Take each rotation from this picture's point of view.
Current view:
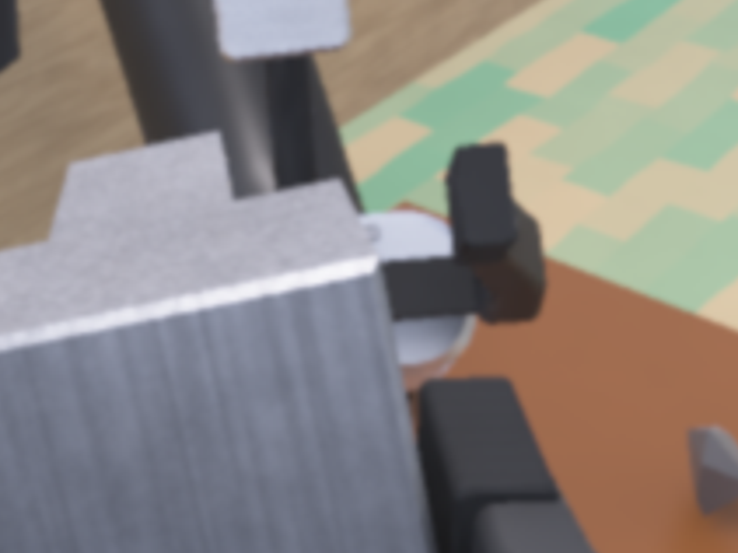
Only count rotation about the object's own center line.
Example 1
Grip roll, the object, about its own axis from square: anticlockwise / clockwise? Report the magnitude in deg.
Anticlockwise, 11 deg

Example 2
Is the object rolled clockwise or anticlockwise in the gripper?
Anticlockwise
